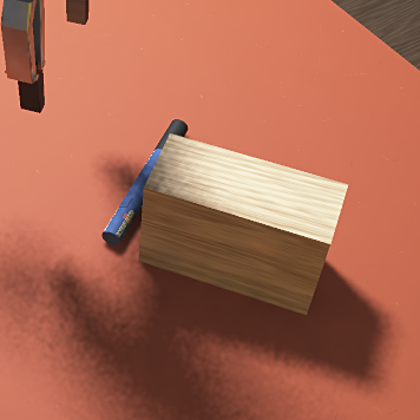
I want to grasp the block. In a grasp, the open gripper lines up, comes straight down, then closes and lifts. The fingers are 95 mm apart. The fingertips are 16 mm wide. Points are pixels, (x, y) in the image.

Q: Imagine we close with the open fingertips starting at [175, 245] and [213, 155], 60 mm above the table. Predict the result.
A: It's held firmly, and lifts cleanly.
